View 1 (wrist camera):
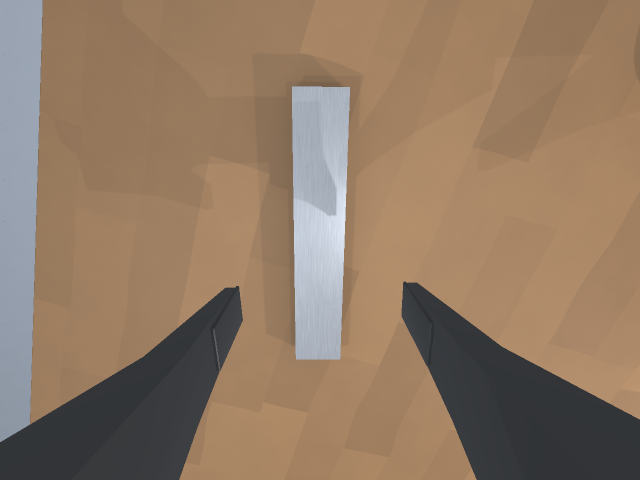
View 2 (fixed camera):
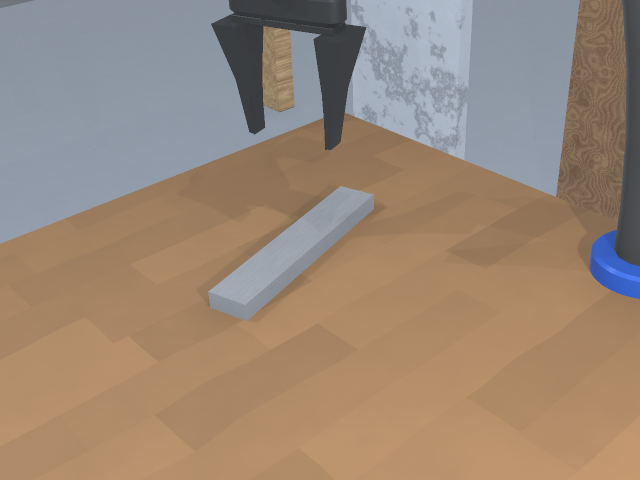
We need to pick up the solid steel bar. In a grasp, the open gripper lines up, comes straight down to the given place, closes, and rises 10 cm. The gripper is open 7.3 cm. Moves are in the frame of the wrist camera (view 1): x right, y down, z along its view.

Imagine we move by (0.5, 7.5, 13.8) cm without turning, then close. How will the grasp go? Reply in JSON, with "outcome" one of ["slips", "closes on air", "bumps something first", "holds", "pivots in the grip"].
{"outcome": "pivots in the grip"}

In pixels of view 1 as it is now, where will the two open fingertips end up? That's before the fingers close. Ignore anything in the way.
(286, 352) and (365, 350)
